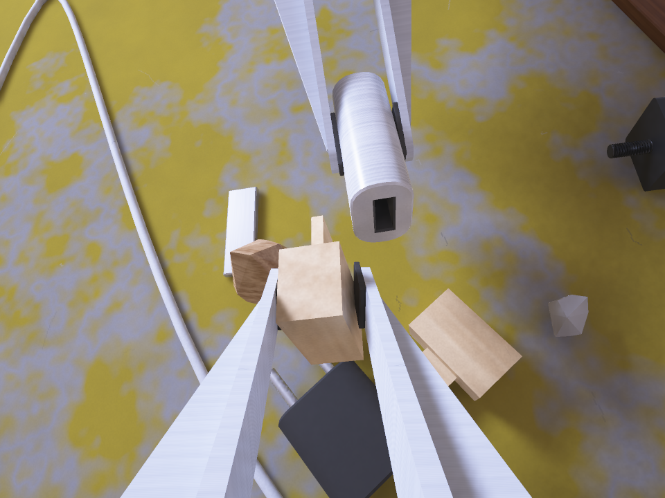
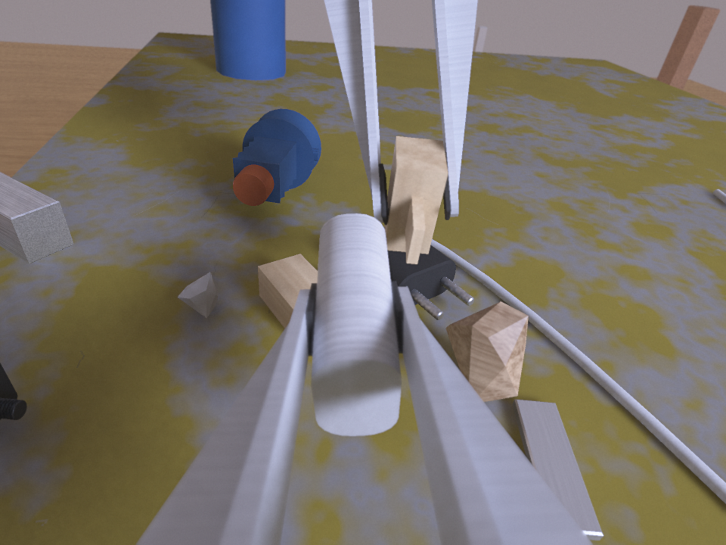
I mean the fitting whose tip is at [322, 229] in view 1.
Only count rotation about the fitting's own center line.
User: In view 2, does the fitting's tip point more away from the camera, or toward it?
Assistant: toward

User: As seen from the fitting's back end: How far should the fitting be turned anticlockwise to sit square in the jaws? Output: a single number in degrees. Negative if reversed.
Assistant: -12.8

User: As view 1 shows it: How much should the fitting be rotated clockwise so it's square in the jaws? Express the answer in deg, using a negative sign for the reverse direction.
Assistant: 12.8
